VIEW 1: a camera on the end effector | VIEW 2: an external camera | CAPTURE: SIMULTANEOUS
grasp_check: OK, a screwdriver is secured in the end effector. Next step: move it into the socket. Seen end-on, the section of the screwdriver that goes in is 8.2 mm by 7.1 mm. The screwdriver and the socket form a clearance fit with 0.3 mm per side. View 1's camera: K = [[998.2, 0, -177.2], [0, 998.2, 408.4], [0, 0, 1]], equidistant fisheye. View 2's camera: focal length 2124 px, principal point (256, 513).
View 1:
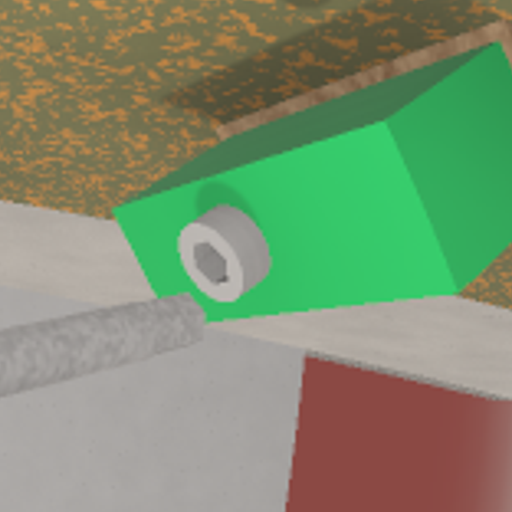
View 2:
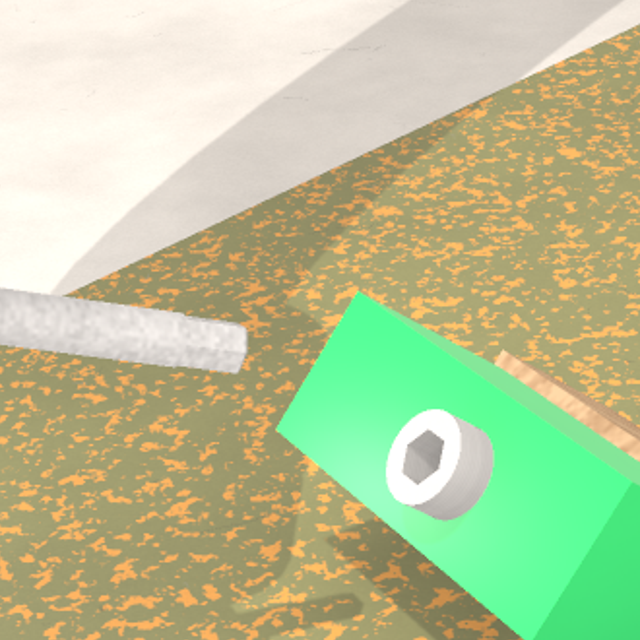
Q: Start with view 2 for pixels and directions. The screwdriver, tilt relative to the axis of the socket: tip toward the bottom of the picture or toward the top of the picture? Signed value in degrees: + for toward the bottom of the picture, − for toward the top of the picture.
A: -17

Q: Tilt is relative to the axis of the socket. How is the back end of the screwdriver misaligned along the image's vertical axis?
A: Tilted down
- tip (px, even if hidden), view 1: (188, 319)
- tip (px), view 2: (239, 348)
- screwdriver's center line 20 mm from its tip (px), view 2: (114, 331)
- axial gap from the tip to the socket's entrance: 24.0 mm

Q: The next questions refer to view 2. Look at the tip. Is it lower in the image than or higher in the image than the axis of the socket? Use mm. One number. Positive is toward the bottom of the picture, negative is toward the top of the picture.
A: -2.6

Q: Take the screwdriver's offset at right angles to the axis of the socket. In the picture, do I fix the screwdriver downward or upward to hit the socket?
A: Fix it downward in the picture.
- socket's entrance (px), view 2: (423, 456)
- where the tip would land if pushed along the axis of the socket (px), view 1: (290, 245)

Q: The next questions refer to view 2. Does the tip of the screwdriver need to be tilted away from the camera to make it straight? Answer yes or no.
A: yes
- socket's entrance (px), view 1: (210, 263)
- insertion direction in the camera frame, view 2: [0.73, 0.31, 0.61]
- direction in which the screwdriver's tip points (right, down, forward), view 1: [0.88, -0.21, 0.42]
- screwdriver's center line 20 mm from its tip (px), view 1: (86, 343)
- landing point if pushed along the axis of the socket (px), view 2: (350, 402)

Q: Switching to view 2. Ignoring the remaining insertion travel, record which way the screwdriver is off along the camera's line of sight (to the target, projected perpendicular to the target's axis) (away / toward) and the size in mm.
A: Away, 21.4 mm

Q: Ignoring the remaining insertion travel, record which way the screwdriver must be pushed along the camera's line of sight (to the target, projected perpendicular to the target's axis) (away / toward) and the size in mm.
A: Toward, 21.4 mm

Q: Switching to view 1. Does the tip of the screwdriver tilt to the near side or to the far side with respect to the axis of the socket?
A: far side

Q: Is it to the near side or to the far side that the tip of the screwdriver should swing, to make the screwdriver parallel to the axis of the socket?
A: near side

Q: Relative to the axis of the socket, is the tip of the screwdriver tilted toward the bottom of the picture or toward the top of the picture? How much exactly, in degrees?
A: down, 15°

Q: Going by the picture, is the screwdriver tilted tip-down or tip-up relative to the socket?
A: tip-down
